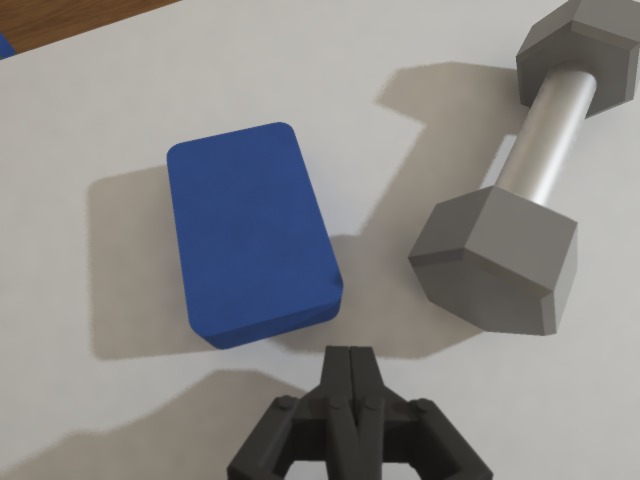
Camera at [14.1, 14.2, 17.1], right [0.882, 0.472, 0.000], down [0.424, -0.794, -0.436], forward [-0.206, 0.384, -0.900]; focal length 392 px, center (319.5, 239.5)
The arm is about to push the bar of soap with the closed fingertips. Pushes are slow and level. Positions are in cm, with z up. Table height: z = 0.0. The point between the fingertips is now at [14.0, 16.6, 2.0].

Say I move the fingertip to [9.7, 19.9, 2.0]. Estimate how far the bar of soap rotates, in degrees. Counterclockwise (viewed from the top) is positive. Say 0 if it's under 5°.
8

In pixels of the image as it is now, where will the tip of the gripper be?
[292, 245]

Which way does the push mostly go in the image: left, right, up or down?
up

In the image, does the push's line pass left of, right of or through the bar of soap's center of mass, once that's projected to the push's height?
Right of it

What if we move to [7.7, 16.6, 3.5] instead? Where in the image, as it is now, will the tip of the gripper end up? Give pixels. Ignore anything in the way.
[197, 275]

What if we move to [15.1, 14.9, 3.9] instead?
[360, 425]
